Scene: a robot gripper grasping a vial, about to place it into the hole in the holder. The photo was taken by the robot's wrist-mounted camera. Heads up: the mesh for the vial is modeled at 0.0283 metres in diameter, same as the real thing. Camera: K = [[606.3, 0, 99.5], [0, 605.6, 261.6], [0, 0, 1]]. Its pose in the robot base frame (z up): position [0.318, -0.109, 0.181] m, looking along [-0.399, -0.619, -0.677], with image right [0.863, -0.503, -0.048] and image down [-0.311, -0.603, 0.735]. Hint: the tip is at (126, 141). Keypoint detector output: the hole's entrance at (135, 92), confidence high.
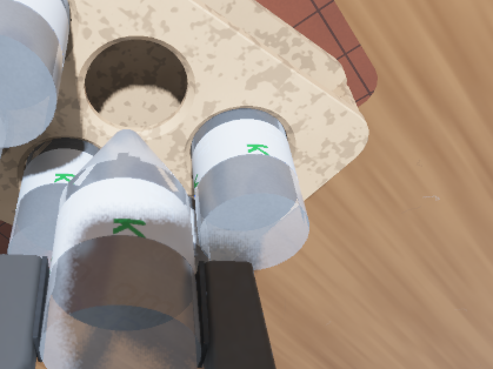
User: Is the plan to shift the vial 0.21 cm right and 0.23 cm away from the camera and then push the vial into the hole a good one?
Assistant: Yes. It's already straight, so go ahead.
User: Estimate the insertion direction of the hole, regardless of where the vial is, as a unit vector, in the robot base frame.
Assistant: [0.00, 0.00, -1.00]
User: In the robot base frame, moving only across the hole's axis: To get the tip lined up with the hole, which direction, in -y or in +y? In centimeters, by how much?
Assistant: -y, 0.30 cm
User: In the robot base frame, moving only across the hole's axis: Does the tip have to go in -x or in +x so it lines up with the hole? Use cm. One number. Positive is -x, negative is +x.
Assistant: -0.07
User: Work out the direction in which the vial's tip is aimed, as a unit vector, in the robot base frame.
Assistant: [0.00, 0.00, -1.00]
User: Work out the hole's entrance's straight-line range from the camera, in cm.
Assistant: 17.5 cm
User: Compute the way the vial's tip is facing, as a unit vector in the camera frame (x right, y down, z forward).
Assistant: [0.05, -0.73, 0.68]
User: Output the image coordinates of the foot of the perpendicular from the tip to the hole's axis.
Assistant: (134, 148)
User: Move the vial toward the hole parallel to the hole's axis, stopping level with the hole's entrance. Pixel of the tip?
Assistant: (128, 84)
